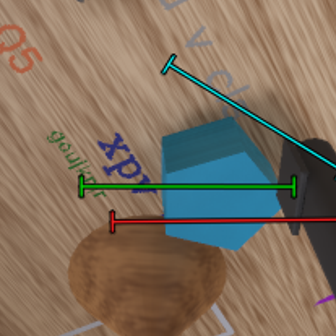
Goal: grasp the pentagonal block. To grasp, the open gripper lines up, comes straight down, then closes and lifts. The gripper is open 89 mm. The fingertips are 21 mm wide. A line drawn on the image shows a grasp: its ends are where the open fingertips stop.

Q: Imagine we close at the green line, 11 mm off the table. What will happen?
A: It's held firmly, and lifts cleanly.
